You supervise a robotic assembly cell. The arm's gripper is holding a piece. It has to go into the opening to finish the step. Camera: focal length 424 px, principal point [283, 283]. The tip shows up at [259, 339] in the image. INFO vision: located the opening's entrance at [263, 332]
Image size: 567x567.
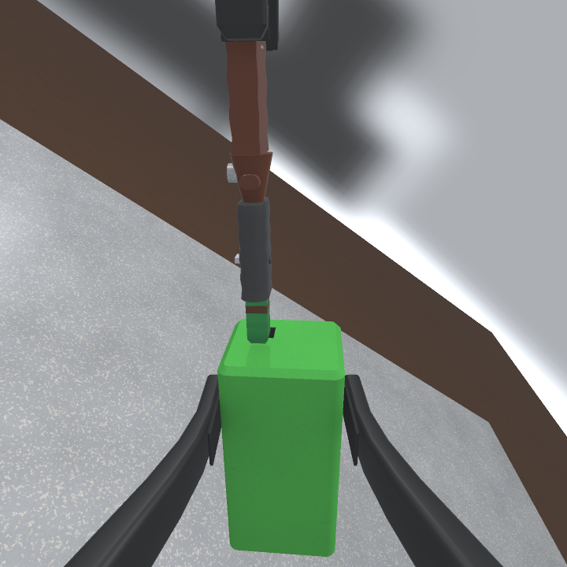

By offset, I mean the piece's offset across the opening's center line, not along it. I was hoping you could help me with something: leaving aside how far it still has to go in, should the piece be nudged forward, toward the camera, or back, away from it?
back
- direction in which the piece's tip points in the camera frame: [0.02, 0.93, 0.36]
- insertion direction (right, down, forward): [0.00, 0.93, 0.37]
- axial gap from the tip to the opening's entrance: 2 mm
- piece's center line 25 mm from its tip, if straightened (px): [256, 249]
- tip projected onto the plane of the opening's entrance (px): [259, 345]
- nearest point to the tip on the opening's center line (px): [263, 327]
